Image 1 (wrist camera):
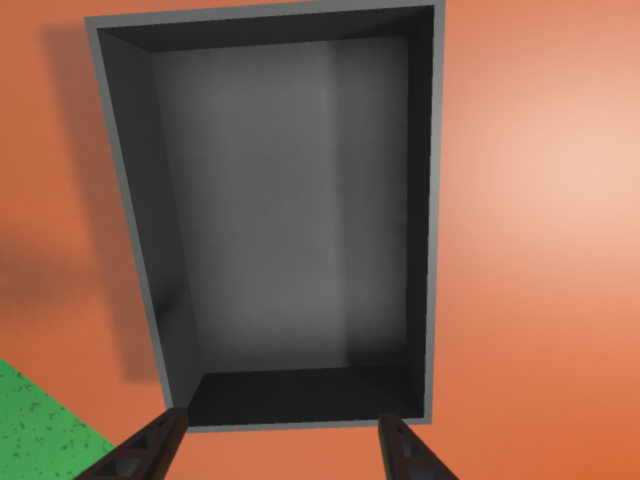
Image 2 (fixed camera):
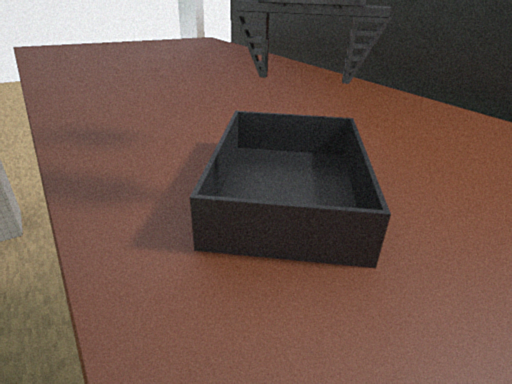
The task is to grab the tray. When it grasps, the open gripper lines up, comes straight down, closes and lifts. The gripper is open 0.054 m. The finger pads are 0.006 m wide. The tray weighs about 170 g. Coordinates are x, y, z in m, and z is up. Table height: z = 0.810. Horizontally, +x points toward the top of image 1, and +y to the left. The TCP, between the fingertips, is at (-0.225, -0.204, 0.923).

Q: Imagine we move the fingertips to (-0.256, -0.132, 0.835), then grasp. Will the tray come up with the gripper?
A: Yes

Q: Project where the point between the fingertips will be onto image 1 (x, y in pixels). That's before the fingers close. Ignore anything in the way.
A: (170, 343)

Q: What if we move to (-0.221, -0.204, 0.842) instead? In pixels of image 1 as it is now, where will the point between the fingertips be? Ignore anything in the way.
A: (300, 290)

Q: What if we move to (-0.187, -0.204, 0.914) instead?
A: (282, 283)

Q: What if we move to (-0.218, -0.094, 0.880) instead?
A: (18, 319)

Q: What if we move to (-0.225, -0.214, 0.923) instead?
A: (318, 419)

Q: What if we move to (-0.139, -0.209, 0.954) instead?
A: (282, 73)

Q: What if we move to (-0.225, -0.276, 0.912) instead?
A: (519, 394)

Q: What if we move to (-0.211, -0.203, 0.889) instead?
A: (291, 317)
